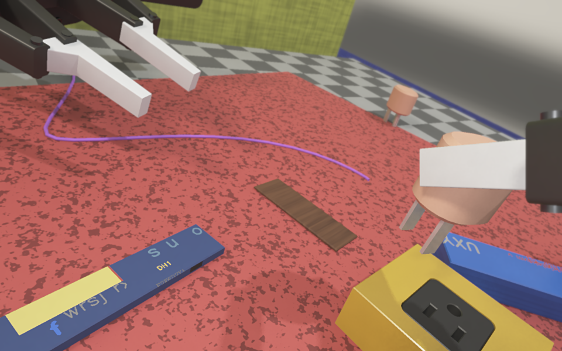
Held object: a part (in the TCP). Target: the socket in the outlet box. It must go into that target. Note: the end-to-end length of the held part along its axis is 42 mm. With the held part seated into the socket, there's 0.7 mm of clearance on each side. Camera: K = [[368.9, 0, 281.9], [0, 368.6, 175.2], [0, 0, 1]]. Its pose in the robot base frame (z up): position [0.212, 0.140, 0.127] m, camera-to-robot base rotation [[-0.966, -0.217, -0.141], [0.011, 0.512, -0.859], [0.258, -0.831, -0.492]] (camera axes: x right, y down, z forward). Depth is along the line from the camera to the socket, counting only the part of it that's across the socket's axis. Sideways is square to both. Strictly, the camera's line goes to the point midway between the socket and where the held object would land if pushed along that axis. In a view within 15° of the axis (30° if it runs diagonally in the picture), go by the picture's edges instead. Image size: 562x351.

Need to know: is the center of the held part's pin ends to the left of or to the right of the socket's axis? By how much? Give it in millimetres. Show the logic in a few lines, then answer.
Tip at [425, 240], socket at [448, 316]
Gap along the axis ≈ 27.3 mm
Pushed straight in, it lands at [395, 288]
Its miss has a component of 59.3 px to the left
Scale that way ≈ 2.71 px/mm
Offset = 59.3 / 2.71 = 21.9 mm
Answer: 21.9 mm left
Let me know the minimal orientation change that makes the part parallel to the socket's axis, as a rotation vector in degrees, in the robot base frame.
[1, 2, 0]
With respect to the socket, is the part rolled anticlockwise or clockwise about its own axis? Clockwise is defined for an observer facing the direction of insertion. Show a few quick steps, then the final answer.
Across its tip, its midline runs from [413, 227] to [437, 253]
Matched to the socket, that would run from [409, 228] to [441, 252]
So it's rolled about 21° clockwise
Answer: Clockwise
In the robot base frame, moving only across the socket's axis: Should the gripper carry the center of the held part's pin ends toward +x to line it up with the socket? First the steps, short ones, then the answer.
Move to the right ≈ 21.9 mm, along [-0.76, 0.65, 0.00]
Move further from the camera ≈ 5.7 mm, along [-0.65, -0.76, 0.00]
x: 21.9 × -0.76 + 5.7 × -0.65 = -20.3 mm
Answer: No
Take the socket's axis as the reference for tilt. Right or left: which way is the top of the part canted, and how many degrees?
Right, 2 degrees
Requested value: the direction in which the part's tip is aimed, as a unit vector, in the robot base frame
[0.04, -0.02, -1.00]
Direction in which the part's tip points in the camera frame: [-0.30, 0.81, 0.50]
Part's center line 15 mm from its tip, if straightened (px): [443, 209]
